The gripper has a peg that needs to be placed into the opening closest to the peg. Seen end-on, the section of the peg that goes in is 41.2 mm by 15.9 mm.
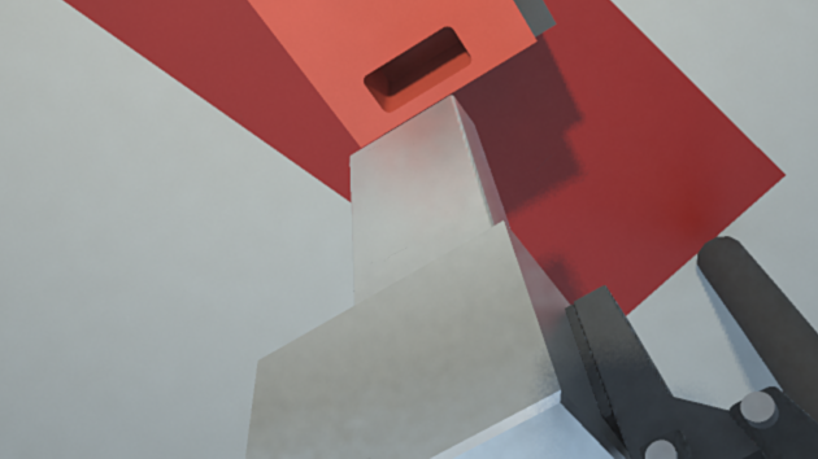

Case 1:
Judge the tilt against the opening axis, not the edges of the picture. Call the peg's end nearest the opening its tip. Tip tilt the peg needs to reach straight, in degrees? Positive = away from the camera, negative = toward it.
+10°
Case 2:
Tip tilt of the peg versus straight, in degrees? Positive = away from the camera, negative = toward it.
-10°
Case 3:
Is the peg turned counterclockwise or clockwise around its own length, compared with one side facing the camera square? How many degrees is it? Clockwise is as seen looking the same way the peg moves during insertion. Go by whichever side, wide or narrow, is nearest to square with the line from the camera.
25° counterclockwise
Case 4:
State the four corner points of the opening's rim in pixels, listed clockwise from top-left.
[360, 78], [449, 23], [474, 61], [386, 115]
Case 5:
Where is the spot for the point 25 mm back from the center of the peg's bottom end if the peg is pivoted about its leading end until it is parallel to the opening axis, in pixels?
[412, 175]
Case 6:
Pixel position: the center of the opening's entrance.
[417, 70]
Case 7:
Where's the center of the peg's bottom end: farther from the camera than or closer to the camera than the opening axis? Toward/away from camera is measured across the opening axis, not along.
farther
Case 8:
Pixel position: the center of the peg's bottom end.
[412, 141]
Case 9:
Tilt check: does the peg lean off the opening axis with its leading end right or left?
left
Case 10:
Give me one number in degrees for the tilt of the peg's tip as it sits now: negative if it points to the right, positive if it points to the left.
+6°
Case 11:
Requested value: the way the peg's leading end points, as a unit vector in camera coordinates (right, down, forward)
[-0.19, -0.51, 0.84]
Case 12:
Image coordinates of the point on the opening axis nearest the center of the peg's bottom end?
[417, 126]
